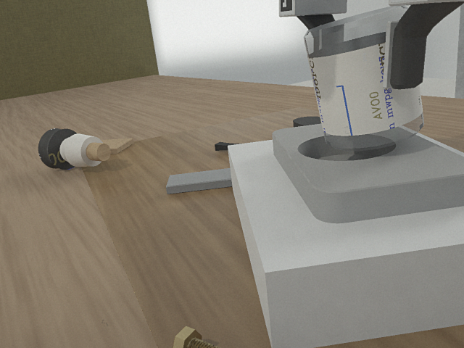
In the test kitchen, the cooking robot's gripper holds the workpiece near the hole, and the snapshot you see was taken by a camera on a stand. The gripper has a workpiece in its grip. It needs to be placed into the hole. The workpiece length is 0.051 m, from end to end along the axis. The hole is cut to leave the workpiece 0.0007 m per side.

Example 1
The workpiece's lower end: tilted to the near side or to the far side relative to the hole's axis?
Far side
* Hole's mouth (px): (345, 145)
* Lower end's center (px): (373, 134)
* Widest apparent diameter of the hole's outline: 98 px
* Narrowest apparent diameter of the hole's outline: 27 px
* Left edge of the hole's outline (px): (298, 147)
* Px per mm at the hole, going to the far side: 0.6
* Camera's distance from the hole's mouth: 20.1 cm
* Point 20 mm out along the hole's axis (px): (344, 103)
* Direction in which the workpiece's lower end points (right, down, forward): [0.27, 0.91, 0.32]
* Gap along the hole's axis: 4.8 mm
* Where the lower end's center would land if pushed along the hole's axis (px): (373, 144)
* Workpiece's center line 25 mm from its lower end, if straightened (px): (373, 78)
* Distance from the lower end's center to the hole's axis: 12.3 mm
